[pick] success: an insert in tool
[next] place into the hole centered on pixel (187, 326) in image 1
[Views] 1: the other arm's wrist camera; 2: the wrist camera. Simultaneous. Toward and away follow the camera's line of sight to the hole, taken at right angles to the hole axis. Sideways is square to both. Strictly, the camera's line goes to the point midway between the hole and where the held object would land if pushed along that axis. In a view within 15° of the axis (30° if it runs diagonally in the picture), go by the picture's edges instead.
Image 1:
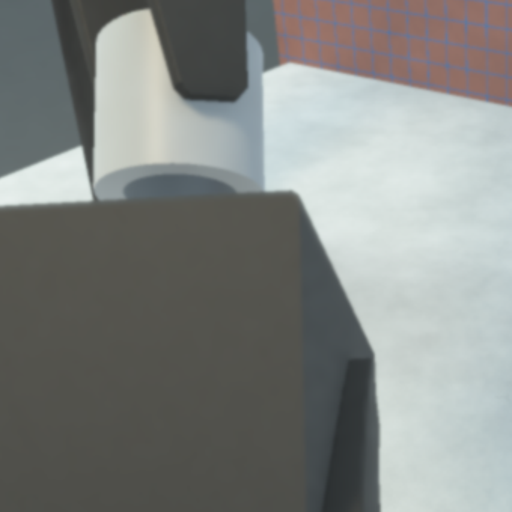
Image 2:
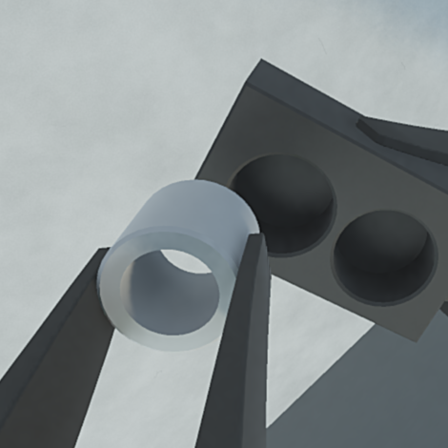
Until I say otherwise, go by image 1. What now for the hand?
Move the insert 1 mm right and 17 mm closer to the camera. Then slide it straight in.
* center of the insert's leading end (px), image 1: (181, 194)
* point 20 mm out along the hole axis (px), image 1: (187, 205)
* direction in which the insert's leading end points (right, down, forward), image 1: [0.07, 0.97, -0.23]
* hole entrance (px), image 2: (280, 206)
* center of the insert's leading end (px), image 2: (198, 236)
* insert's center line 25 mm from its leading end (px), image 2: (174, 285)
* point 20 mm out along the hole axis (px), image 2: (273, 234)
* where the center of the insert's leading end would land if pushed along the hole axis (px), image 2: (218, 196)
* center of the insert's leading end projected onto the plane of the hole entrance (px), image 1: (180, 350)
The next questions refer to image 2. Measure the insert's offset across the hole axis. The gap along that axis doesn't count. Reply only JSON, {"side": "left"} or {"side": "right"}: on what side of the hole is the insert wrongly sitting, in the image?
{"side": "left"}
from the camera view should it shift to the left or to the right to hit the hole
to the right
